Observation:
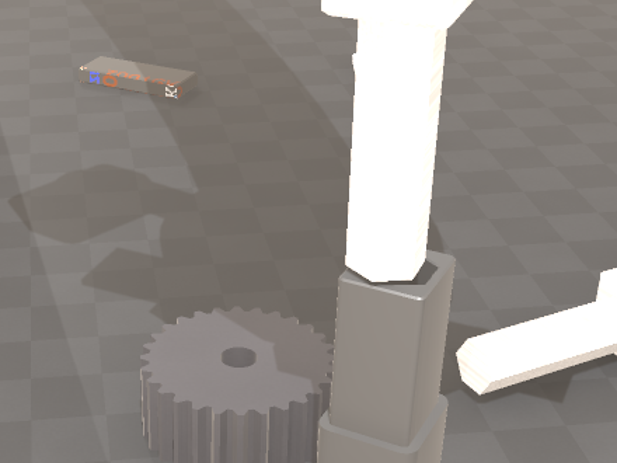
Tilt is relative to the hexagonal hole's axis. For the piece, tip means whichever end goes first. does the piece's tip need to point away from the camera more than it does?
no

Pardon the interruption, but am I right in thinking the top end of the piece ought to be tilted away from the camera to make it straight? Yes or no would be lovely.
Yes

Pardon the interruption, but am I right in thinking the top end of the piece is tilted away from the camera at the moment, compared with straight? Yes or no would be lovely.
No

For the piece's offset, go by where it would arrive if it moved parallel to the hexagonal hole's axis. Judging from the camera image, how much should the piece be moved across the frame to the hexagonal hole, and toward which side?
2.4 mm toward the right

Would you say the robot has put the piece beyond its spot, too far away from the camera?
No
